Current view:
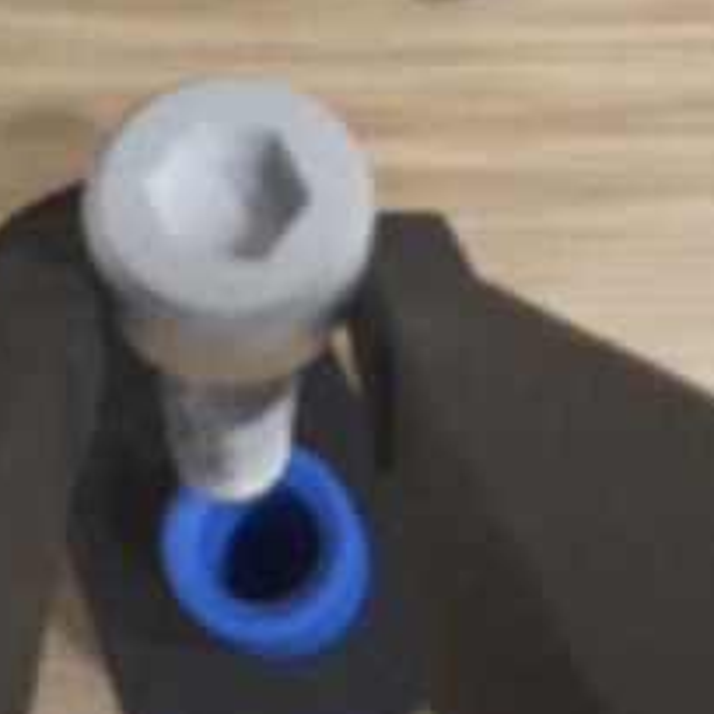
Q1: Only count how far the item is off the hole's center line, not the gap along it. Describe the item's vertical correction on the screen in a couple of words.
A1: Move it down

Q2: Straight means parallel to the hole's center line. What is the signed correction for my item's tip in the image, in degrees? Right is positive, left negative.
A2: 10°

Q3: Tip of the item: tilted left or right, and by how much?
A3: Left by 10°

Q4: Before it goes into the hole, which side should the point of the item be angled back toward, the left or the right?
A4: It should be angled back toward the right.

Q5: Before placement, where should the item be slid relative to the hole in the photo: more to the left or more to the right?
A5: It should be slid more to the right.

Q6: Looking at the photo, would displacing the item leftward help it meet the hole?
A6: No
